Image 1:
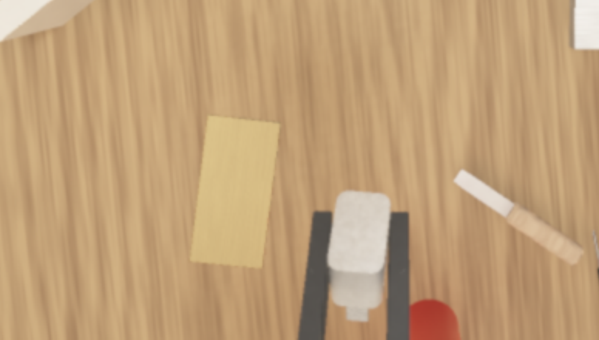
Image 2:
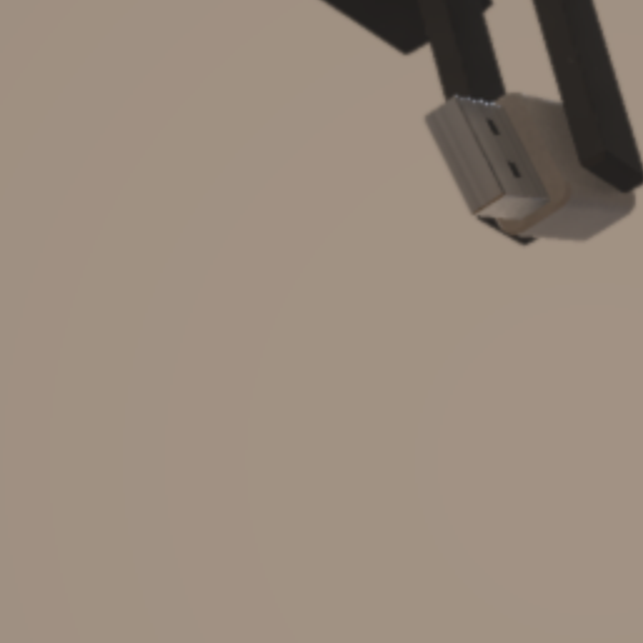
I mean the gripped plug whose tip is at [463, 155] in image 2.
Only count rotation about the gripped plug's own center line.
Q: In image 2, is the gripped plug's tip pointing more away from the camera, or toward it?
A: Toward
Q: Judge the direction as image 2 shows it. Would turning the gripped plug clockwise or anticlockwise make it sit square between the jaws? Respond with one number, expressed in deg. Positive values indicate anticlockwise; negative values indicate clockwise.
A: -5
